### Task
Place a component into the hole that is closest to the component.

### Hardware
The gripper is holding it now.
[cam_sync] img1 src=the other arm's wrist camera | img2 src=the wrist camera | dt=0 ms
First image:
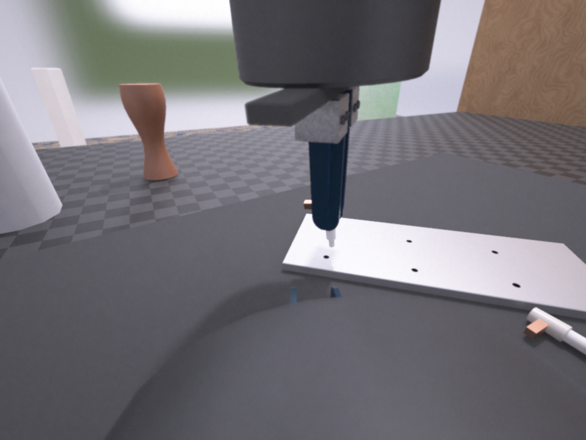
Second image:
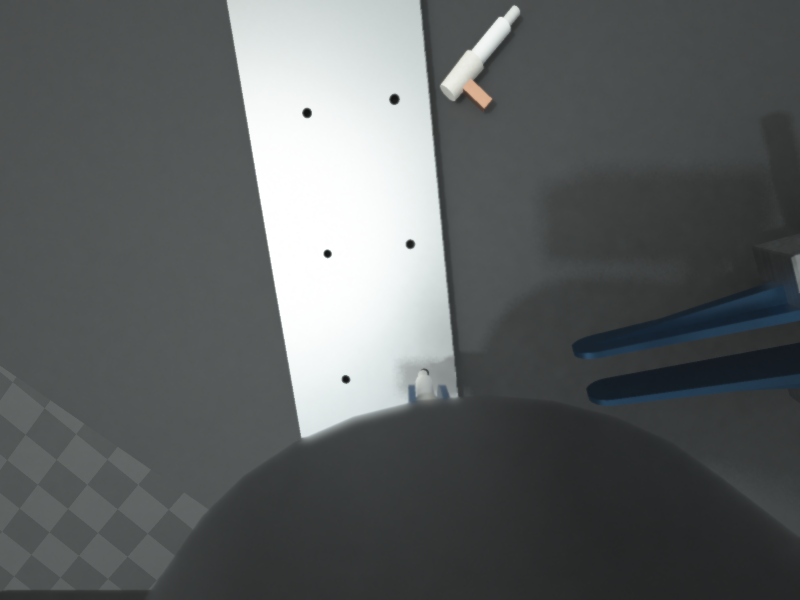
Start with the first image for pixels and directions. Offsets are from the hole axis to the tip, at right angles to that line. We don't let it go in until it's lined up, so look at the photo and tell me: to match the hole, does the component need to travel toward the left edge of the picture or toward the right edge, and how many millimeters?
Toward the left edge, 3 mm

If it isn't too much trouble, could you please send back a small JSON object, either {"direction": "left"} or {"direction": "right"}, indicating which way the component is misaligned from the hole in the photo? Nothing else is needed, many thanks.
{"direction": "right"}

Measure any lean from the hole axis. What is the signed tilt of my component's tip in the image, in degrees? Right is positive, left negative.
7°
